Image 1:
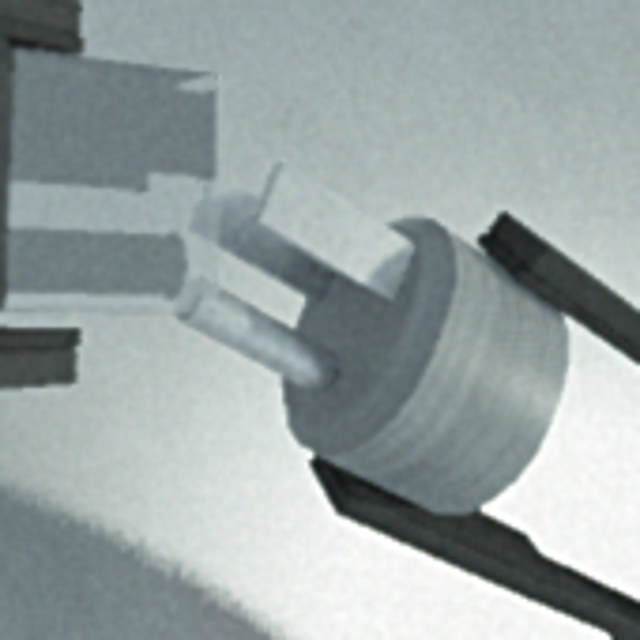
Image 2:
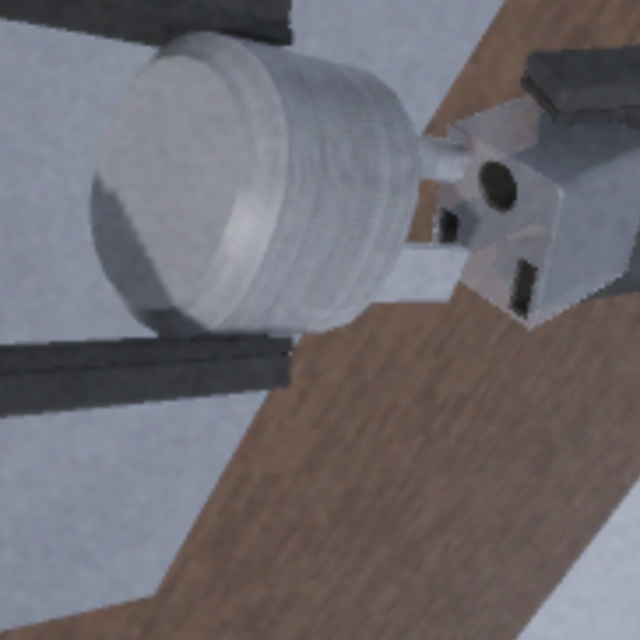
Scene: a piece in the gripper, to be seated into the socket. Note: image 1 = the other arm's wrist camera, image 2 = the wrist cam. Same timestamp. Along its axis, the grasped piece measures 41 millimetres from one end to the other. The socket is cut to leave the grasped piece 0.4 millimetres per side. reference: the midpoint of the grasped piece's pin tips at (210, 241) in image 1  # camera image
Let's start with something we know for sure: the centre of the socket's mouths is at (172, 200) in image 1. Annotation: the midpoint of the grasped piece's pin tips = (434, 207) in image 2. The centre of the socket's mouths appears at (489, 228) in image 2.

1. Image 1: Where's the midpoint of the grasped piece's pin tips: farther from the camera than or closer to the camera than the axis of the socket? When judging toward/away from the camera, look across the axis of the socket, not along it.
farther
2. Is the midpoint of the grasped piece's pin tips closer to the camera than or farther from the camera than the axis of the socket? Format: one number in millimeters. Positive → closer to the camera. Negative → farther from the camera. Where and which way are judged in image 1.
-3
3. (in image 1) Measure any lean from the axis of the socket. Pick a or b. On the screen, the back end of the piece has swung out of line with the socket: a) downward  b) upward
a
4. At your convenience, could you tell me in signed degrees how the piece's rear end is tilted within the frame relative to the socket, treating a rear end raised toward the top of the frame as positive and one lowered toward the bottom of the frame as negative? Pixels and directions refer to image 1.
-25°
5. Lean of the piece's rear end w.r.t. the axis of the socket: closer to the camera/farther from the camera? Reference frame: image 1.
closer
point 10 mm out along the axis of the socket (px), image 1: (266, 207)
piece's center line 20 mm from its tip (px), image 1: (363, 330)
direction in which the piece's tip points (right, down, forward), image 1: [-0.75, -0.44, -0.49]
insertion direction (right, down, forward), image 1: [-0.83, -0.02, -0.56]
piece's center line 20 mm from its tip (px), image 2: (318, 196)
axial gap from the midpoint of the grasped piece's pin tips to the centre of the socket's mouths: 6 mm
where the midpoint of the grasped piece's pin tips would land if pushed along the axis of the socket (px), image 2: (471, 191)
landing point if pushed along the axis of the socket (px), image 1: (153, 238)
